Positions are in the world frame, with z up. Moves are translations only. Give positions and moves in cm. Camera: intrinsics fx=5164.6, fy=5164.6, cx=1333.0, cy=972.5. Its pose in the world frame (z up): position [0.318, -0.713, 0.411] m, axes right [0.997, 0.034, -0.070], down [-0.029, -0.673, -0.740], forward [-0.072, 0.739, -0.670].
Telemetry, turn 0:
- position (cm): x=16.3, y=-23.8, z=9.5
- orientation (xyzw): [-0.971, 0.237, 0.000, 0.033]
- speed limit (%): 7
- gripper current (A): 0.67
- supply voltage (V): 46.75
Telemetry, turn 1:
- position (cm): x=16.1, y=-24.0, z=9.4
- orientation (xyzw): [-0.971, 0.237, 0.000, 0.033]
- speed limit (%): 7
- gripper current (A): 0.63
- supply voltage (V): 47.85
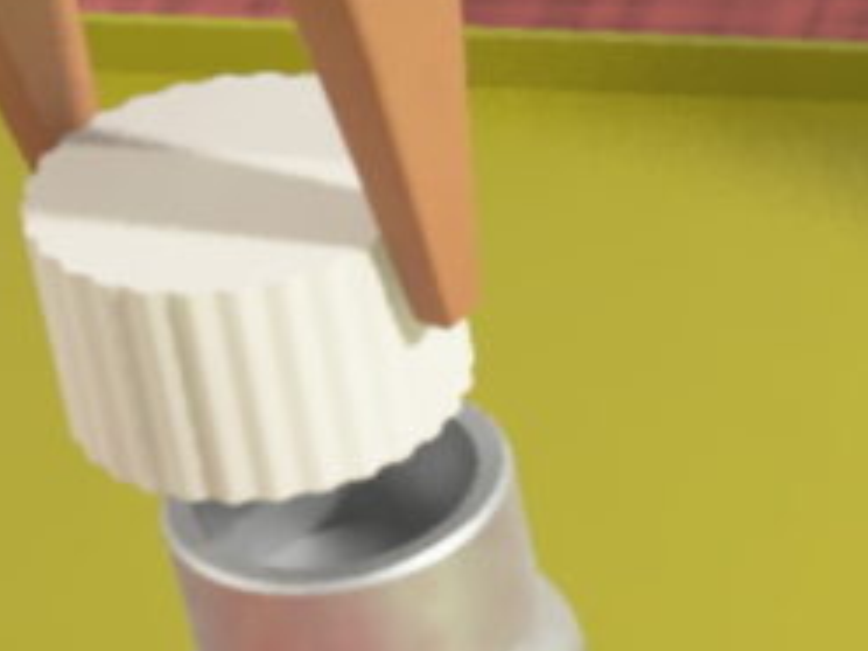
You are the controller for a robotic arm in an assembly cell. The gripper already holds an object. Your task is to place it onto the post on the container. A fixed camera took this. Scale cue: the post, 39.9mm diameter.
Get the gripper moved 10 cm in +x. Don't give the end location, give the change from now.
x=10.0, y=0.0, z=0.0
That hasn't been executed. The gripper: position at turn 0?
x=16.3, y=-23.8, z=9.5
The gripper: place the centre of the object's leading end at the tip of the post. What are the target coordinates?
x=16.7, y=-24.3, z=8.3
